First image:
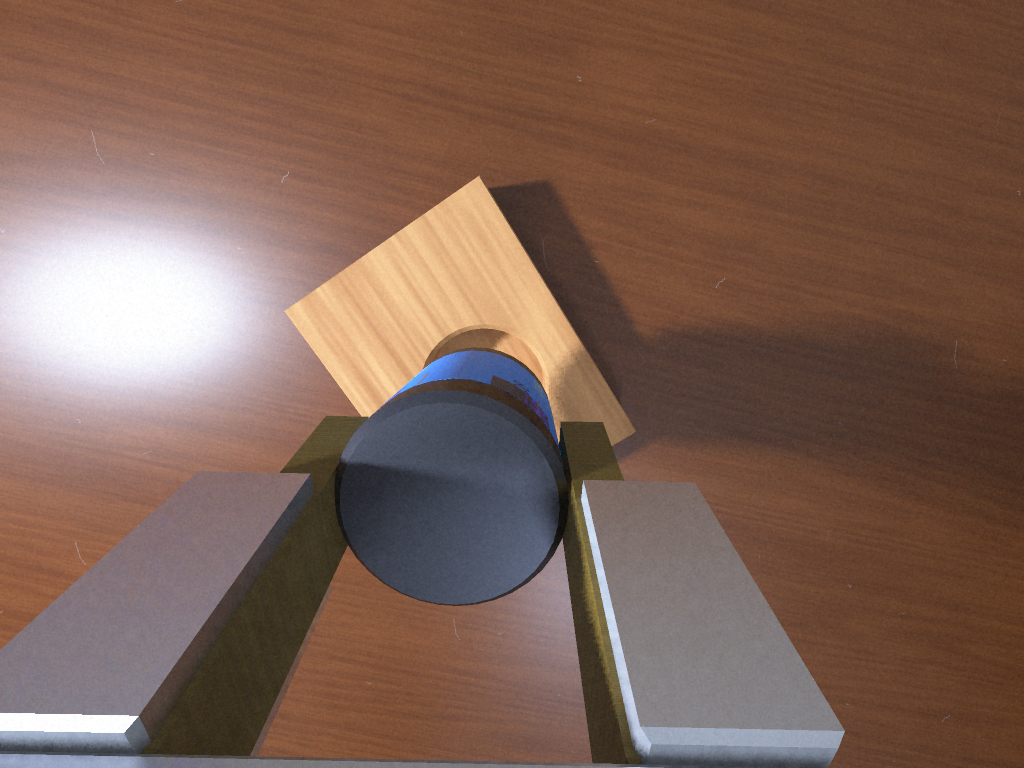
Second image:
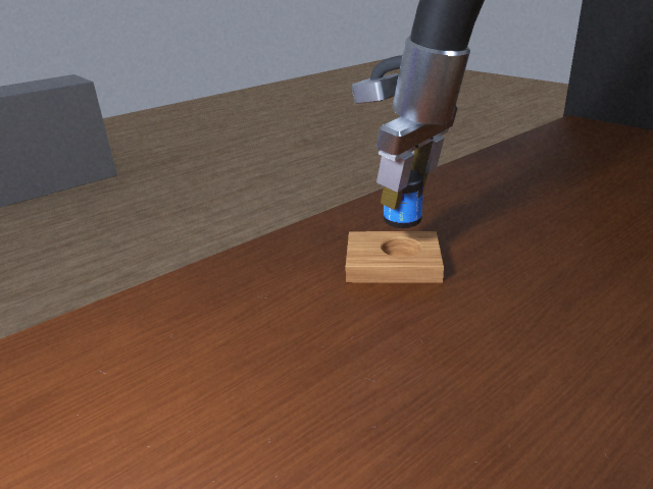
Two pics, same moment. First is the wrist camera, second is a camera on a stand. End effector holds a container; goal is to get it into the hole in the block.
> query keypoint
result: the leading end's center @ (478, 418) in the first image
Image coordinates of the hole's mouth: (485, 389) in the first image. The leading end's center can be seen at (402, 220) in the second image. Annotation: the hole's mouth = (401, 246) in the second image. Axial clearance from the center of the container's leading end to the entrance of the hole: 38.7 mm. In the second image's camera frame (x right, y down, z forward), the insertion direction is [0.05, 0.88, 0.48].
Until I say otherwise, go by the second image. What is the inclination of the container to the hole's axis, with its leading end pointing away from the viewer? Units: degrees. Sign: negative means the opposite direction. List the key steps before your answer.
If it were straight, the container would be seen about 64° from end-on
It's seen about 62° from end-on
Its back end leans 64 - 62 = 2° toward the viewer, so its leading end points away from the viewer
Answer: 2

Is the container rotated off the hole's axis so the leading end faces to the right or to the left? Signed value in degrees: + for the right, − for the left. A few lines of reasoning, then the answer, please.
Leading end at (402, 220)
30 mm back along its center line: (403, 198)
If it were straight, that would be at (402, 198)
The difference has a component of 0.2 px to the right
At about 0.81 px/mm, that's 0.2 / 0.81 = 0.2 mm
Its back end leans asin(0.2 / 30) = 0° that way
Answer: 0

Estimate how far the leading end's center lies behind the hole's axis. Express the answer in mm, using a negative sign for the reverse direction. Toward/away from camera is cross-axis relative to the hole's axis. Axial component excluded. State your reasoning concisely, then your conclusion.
The second image: leading end at (402, 220), hole at (401, 246)
The first image: leading end at (478, 418), hole at (485, 389)
Let g be the gap along the axis, d the offset away from the second image's camera, and s the offset to the right in the second image
s ≈ 1.0 mm
In the second image it looks 33.6 mm out along the axis: 0.87 g + 0.49 d = 33.6
In the first image it looks 9.6 mm out along the axis: 0.22 g - 0.7 d + 0.68 s = 9.6
Solving: g = 38.9 mm, d = -0.5 mm
Answer: -0.5

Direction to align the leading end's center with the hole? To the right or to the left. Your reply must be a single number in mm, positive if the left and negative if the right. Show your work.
Leading end at (402, 220), hole at (401, 246)
Gap along the axis ≈ 38.7 mm
Pushed straight in, it lands at (401, 246)
Its miss has a component of 0.8 px to the right
Scale that way ≈ 0.77 px/mm
Offset = 0.8 / 0.77 = 1.0 mm
Answer: 1.0

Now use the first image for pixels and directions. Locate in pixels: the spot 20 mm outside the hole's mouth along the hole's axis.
(481, 401)

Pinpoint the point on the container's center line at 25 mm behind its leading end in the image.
(469, 445)

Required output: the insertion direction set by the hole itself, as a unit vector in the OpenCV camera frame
[0.00, -0.20, 0.98]

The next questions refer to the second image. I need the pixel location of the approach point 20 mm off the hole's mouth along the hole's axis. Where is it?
(401, 233)

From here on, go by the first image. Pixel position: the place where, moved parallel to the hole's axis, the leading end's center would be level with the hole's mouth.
(485, 392)

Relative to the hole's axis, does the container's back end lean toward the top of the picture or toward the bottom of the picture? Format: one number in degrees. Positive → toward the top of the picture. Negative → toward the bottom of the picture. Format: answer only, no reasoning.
-1
